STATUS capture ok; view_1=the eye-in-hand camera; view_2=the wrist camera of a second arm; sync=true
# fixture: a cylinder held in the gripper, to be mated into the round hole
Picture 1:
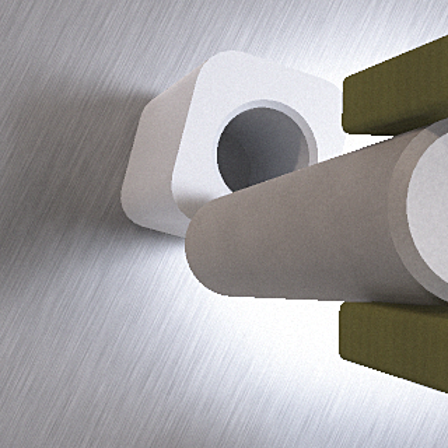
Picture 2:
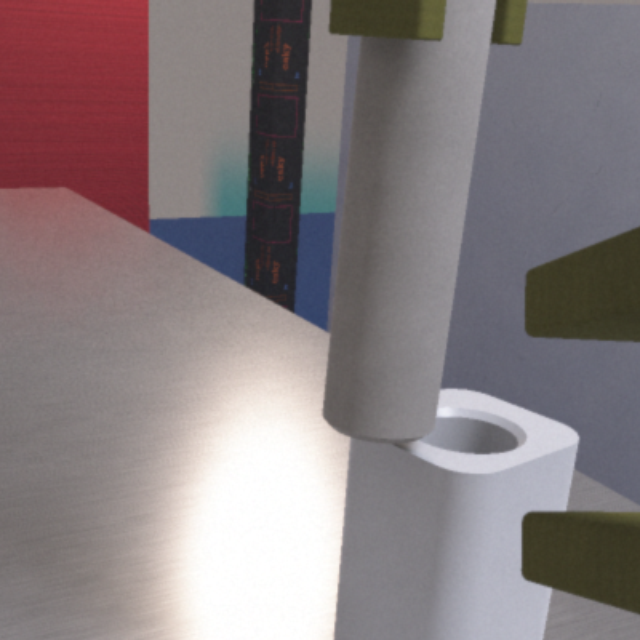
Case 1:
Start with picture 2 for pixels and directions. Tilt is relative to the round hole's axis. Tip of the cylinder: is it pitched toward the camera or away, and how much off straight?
Toward, 3°

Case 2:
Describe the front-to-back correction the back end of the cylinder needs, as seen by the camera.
Leaning toward the camera

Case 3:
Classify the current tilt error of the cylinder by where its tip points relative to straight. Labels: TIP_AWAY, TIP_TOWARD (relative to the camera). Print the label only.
TIP_TOWARD

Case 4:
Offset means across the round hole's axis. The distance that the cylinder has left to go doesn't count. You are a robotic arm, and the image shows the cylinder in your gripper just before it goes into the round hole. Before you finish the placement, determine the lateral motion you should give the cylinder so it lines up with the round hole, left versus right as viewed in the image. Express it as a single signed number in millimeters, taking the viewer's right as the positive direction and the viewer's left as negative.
+23.1 mm

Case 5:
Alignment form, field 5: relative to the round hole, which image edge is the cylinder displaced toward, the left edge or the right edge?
Left edge

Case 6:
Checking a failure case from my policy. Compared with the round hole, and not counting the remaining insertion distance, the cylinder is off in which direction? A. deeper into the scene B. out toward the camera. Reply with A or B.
B
